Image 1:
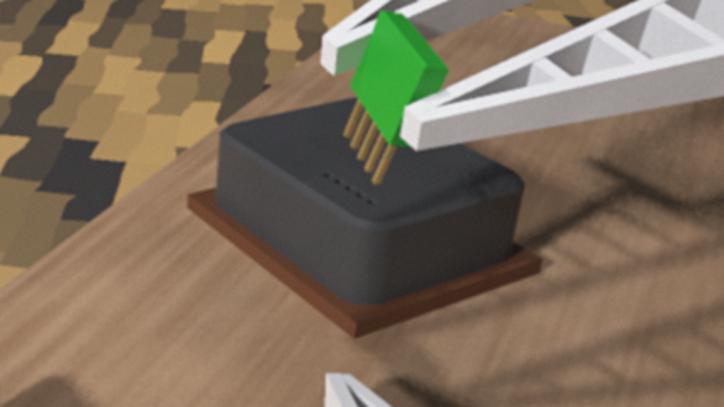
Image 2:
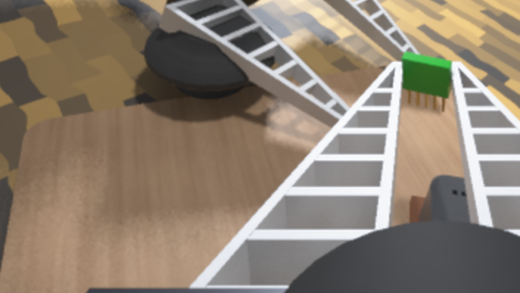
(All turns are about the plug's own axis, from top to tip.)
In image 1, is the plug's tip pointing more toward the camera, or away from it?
away

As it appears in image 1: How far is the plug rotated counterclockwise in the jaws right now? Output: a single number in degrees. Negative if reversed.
-17

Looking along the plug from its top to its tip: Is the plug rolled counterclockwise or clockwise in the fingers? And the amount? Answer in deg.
clockwise, 17°

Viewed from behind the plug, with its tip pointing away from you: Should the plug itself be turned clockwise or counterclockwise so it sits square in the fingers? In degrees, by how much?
counterclockwise, 17°
